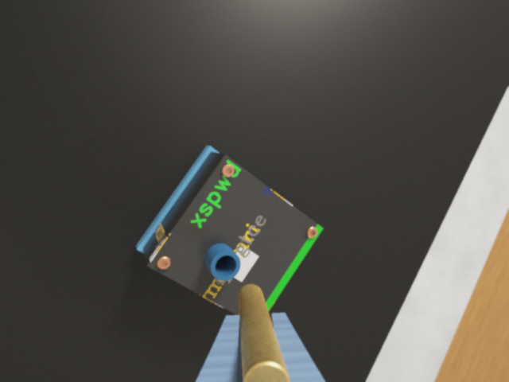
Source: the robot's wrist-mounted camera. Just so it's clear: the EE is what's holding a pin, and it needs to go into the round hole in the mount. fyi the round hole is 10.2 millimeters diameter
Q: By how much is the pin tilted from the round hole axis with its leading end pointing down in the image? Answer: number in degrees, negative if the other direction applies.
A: 11
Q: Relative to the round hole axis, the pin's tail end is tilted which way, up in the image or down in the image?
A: up
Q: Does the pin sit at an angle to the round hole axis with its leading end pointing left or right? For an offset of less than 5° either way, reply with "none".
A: right
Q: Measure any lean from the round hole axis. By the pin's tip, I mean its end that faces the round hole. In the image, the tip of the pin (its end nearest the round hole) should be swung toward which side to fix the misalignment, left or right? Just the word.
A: left
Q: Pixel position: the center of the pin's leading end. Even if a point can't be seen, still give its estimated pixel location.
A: (250, 296)
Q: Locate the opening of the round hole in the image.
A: (225, 265)
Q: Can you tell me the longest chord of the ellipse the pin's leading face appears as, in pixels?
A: 23 px
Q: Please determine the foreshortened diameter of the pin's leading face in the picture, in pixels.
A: 22 px
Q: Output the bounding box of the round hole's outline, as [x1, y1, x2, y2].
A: [215, 255, 236, 276]
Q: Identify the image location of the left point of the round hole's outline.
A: (215, 267)
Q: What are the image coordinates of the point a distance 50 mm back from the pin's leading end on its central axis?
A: (260, 352)
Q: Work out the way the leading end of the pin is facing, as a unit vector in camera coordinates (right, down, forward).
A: [-0.06, 0.03, 1.00]
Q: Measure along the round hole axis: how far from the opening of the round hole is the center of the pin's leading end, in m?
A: 0.0331 m
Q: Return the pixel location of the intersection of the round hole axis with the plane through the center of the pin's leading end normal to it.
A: (250, 296)
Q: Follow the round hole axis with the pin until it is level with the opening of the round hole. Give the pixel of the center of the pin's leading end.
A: (226, 265)
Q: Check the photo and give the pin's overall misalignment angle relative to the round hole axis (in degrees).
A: 20°
